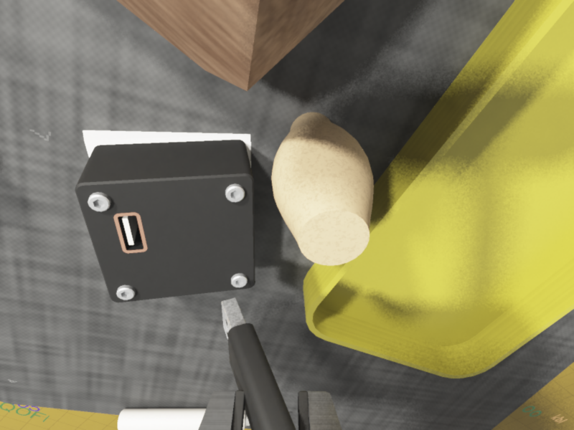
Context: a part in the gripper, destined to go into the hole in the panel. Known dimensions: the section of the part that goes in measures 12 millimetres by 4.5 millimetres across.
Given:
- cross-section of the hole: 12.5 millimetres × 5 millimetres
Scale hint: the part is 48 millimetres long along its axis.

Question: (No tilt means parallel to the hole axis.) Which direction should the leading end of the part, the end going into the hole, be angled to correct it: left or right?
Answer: right
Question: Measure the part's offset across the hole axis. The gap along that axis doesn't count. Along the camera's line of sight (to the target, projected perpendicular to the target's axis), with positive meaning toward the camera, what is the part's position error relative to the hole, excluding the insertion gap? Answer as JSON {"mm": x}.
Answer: {"mm": -18}
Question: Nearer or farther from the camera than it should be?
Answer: farther
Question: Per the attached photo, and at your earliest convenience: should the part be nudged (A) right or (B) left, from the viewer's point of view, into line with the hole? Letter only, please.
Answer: B
